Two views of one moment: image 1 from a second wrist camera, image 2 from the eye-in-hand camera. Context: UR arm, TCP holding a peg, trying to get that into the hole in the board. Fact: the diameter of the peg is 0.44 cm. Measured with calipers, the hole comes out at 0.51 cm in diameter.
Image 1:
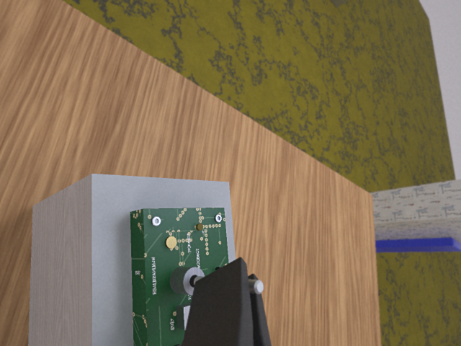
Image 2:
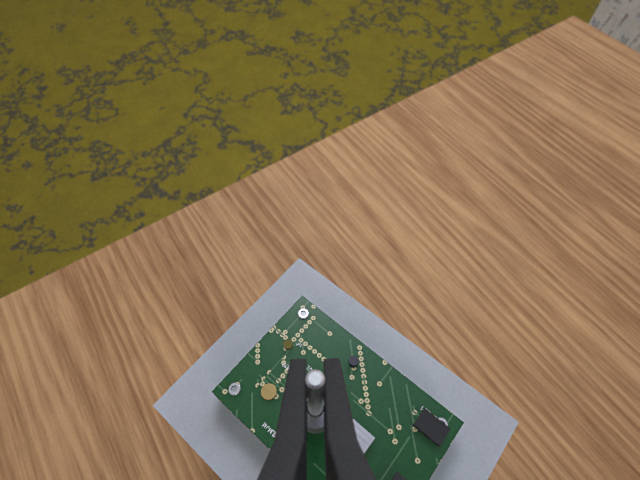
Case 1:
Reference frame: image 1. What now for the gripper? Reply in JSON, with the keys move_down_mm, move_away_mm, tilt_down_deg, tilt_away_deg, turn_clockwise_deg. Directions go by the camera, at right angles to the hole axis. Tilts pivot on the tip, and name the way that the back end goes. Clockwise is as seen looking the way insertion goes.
{"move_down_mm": -0.1, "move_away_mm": 0.1, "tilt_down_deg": 0, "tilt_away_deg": 0, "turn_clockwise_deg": 0}
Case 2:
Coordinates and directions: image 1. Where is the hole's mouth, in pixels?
(194, 281)
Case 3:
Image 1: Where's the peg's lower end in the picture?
(197, 281)
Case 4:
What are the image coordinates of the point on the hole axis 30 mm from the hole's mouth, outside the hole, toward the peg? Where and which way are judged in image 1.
(246, 285)
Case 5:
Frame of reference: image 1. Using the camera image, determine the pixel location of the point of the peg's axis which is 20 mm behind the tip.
(230, 284)
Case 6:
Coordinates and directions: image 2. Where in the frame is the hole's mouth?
(315, 409)
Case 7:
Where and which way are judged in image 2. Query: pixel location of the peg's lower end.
(315, 408)
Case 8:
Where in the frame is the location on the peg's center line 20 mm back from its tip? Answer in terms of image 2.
(315, 392)
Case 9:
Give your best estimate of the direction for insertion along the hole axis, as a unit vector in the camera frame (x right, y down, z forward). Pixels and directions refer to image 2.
[-0.01, 0.53, 0.85]
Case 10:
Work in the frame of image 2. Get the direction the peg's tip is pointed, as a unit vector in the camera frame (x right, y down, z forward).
[-0.01, 0.53, 0.85]
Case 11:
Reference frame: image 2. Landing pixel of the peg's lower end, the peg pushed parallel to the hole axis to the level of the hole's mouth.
(315, 409)
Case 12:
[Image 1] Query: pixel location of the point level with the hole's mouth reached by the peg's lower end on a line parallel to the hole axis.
(194, 281)
